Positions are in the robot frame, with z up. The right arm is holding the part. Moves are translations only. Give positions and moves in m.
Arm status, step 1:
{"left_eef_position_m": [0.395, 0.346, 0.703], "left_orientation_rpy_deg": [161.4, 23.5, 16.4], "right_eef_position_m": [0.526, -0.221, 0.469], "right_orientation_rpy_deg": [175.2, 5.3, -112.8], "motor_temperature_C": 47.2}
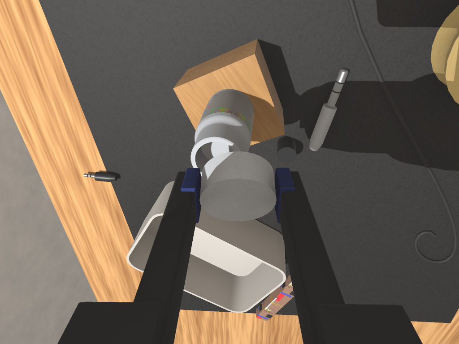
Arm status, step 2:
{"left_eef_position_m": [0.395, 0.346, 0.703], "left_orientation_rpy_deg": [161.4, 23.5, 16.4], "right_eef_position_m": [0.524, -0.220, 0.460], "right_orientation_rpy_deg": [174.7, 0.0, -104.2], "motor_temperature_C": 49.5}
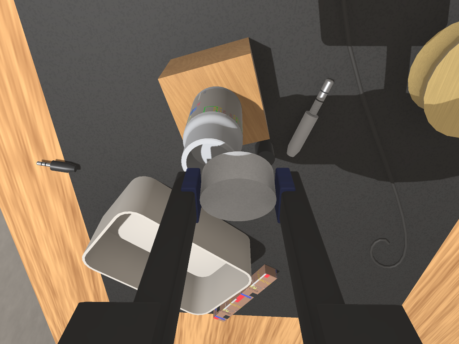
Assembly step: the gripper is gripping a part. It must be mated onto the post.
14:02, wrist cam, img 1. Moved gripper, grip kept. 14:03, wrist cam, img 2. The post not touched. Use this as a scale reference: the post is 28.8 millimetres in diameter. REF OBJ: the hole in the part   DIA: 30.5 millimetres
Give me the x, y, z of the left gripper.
[0.395, 0.346, 0.703]
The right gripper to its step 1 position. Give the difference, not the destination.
[0.002, -0.001, 0.009]
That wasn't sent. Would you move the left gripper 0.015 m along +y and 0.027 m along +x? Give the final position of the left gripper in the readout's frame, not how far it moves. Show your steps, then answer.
Now at [0.395, 0.346, 0.703]
Move by [0.027, 0.015, 0.000]
x: 0.395 + 0.027 = 0.422
y: 0.346 + 0.015 = 0.361
z: 0.703 + 0.000 = 0.703
=> [0.422, 0.361, 0.703]
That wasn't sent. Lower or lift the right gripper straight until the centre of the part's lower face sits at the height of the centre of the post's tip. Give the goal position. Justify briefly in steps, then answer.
Now at [0.524, -0.220, 0.460]
Move by [0.000, 0.000, -0.012]
x: 0.524 + 0.000 = 0.524
y: -0.220 + 0.000 = -0.220
z: 0.460 - 0.012 = 0.448
=> [0.524, -0.220, 0.448]
